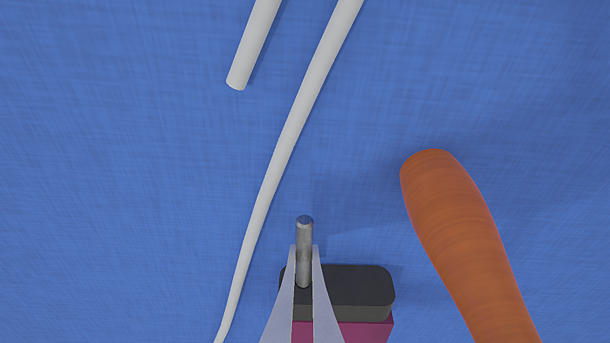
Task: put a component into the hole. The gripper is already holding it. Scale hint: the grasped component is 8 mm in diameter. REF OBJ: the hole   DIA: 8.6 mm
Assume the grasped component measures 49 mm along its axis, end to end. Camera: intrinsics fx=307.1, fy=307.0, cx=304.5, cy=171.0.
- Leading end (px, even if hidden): [303, 281]
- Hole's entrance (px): [303, 280]
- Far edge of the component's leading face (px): [303, 277]
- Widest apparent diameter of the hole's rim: 15 px
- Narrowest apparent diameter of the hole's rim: 14 px
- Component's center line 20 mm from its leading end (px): [303, 259]
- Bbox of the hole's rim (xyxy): [295, 274, 310, 287]
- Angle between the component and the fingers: 70°
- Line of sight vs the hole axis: 31°
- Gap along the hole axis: 7 mm
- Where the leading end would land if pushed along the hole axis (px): [303, 288]
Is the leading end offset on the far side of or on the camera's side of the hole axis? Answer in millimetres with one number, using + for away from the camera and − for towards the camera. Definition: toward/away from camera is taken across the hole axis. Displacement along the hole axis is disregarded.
-5
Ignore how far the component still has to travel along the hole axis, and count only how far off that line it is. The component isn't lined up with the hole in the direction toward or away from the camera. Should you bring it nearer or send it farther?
Farther
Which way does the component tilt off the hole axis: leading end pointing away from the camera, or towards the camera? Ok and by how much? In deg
0°
